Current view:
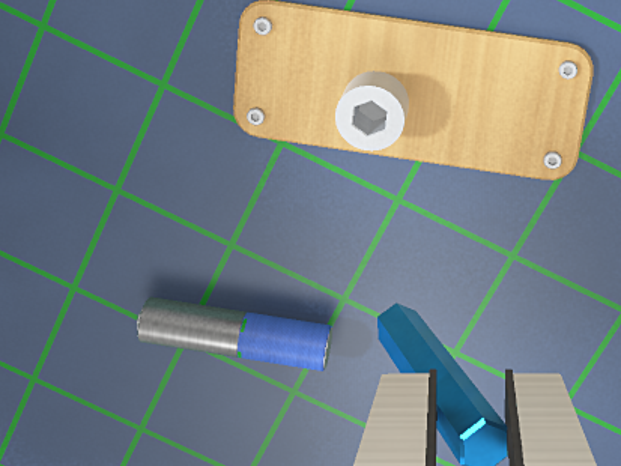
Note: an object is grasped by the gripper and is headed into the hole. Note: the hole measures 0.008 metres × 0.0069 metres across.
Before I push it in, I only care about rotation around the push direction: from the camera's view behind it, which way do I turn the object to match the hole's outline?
Clockwise
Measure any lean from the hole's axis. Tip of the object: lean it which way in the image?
Right
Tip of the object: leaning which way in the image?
Left
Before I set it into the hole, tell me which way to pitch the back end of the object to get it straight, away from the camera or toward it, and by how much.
Away from the camera by 16°
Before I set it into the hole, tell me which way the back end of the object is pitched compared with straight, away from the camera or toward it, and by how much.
Toward the camera by 16°
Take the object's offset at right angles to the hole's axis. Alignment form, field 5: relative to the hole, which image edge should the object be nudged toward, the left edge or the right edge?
Left edge
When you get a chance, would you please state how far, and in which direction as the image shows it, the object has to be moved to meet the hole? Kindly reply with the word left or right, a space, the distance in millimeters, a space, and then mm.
left 15 mm
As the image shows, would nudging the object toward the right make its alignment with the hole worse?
Yes
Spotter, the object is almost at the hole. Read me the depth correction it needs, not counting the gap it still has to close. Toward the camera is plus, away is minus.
+4 mm
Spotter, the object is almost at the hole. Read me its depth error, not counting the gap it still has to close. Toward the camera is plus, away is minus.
-4 mm
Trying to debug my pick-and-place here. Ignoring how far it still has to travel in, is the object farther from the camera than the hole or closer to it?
Farther
